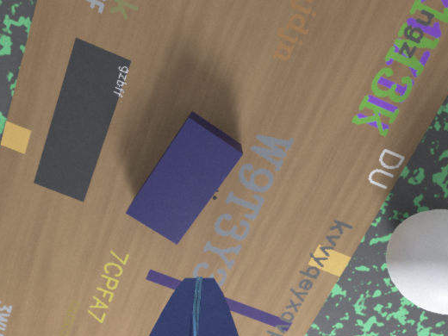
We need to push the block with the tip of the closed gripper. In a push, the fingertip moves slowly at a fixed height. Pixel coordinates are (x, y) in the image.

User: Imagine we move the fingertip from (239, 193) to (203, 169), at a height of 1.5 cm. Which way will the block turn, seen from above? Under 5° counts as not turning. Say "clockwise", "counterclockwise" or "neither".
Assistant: counterclockwise
